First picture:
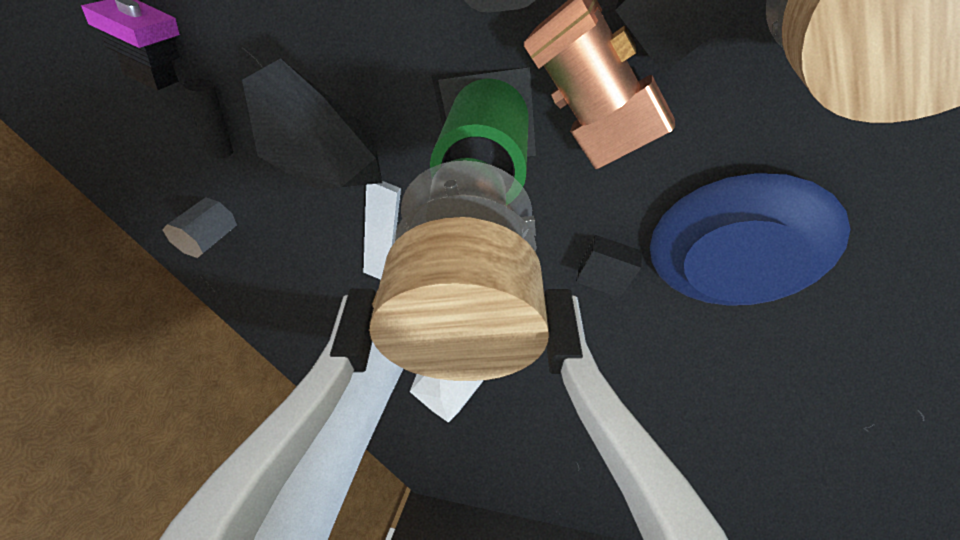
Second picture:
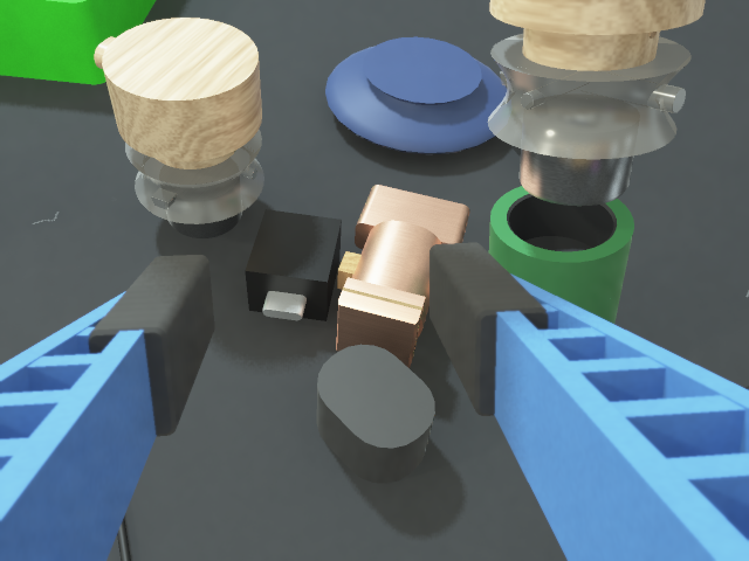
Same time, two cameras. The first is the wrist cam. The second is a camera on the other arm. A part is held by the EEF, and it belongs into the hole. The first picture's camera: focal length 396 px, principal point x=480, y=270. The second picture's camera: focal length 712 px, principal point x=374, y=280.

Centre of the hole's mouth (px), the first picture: x=477, y=172
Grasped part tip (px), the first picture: x=468, y=189
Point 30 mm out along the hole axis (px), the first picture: x=469, y=210
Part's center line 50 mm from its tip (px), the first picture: x=463, y=280
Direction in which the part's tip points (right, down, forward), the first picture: [0.02, -0.74, 0.67]
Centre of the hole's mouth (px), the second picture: x=560, y=218
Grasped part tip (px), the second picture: x=572, y=182
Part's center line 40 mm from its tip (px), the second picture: x=588, y=43
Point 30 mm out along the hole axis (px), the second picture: x=571, y=130
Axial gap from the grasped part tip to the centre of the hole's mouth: 13.9 mm
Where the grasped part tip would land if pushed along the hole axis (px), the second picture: x=567, y=221
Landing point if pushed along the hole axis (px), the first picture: x=472, y=172
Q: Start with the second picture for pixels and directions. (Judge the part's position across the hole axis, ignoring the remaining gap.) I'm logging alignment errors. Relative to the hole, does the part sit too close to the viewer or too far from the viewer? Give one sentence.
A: It sits too close to the viewer.
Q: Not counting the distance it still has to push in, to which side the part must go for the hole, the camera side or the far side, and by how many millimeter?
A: To the far side, 1.2 mm.
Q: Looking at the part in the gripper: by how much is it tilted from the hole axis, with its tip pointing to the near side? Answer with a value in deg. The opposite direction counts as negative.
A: 7.4
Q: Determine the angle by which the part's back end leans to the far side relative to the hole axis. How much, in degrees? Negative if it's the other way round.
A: 7.4
